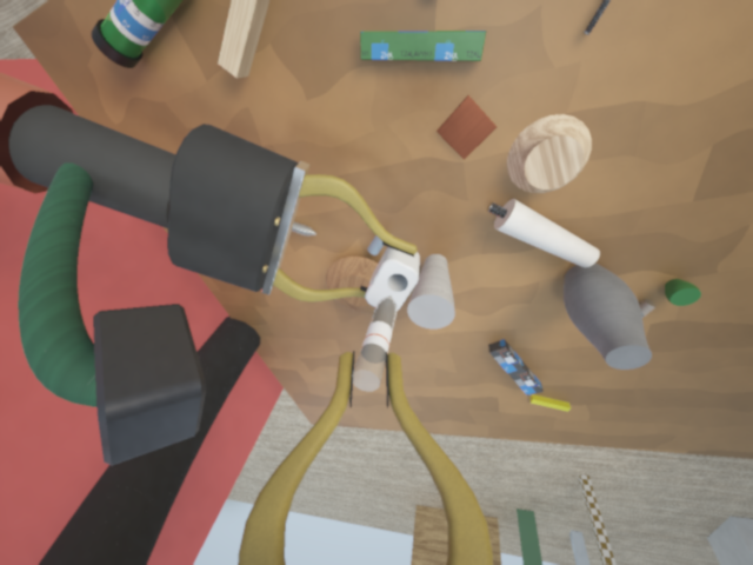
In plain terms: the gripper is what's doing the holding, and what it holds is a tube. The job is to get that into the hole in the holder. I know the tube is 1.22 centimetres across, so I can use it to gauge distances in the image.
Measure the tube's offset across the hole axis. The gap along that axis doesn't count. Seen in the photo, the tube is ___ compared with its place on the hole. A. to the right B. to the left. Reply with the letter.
B

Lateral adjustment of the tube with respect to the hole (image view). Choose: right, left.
Right

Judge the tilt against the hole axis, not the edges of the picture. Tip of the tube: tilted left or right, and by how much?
Right by 2°
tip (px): (389, 297)
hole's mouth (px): (397, 282)
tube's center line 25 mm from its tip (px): (382, 321)
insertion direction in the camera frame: [0.15, -0.48, 0.87]
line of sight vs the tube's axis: 33°
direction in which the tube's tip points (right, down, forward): [0.19, -0.47, 0.86]
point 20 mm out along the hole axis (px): (394, 299)
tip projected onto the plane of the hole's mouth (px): (392, 285)
